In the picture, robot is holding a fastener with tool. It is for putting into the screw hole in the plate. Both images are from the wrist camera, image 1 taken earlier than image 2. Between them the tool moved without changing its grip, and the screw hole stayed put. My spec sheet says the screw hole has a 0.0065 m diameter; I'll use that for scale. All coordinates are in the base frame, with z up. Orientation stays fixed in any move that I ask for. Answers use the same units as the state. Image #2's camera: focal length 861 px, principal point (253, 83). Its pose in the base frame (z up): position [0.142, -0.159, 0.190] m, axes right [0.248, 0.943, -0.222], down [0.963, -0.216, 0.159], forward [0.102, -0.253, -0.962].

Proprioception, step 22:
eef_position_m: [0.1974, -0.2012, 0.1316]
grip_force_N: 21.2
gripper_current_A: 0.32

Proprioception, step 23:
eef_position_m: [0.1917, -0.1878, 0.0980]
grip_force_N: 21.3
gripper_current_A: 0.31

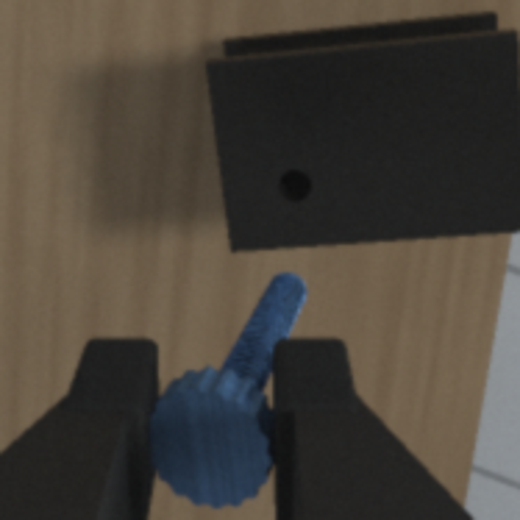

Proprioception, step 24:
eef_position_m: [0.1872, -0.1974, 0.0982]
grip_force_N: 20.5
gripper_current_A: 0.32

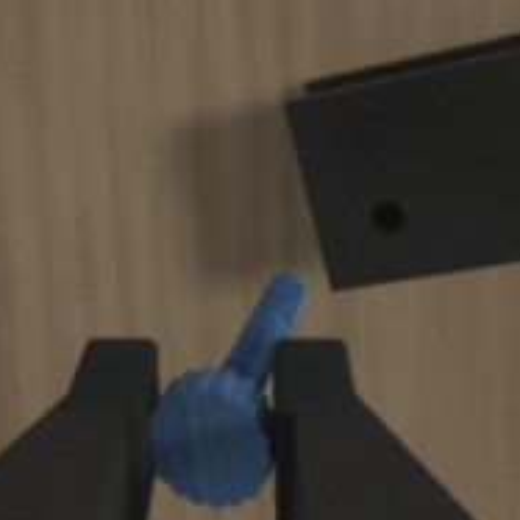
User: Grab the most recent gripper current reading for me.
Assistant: 0.32 A
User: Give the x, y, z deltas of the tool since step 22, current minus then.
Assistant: [-0.0102, 0.0038, -0.0334]
